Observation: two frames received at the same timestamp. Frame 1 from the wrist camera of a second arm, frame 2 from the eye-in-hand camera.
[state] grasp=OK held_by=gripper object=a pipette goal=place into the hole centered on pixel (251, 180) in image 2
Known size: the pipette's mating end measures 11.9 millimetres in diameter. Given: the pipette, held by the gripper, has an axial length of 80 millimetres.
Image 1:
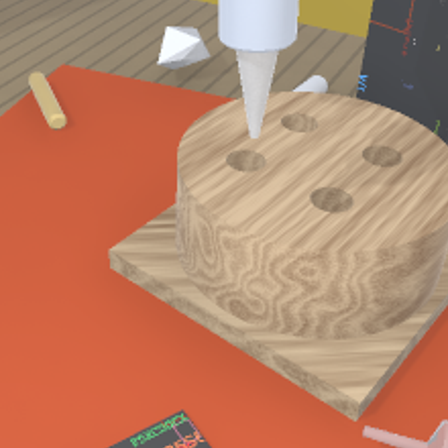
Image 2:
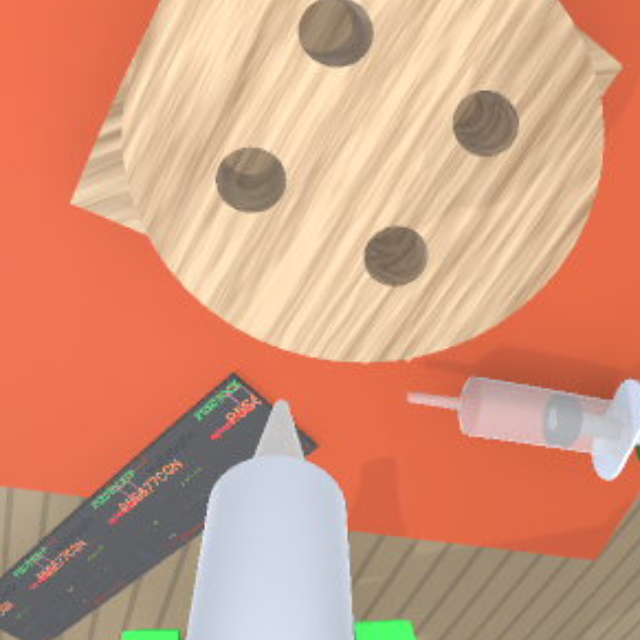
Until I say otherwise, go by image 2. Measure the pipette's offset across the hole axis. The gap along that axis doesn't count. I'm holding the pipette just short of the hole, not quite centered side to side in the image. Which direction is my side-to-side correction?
Leftward.
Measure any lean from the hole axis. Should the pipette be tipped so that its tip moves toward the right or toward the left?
Its tip should move toward the left.
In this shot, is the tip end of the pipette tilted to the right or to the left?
It's tilted to the right.
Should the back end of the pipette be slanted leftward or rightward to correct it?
It should be slanted rightward.
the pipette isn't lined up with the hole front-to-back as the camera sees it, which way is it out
back, away from the camera
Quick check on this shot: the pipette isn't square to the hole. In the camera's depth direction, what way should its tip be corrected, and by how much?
Toward the camera, 3°
